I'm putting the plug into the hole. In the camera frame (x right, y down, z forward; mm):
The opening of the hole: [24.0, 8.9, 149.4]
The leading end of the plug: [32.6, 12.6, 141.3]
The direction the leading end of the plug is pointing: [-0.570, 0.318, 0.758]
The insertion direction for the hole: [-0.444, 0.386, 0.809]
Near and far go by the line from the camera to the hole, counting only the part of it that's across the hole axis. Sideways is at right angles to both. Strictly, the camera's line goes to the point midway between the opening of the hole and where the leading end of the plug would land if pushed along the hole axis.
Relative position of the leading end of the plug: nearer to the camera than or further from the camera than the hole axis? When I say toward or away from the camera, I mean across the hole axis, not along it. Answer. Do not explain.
Further
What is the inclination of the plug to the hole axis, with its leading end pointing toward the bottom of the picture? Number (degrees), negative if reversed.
-6.3
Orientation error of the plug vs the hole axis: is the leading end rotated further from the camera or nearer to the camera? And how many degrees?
Nearer, 6.0 degrees
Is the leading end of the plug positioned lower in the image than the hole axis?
Yes
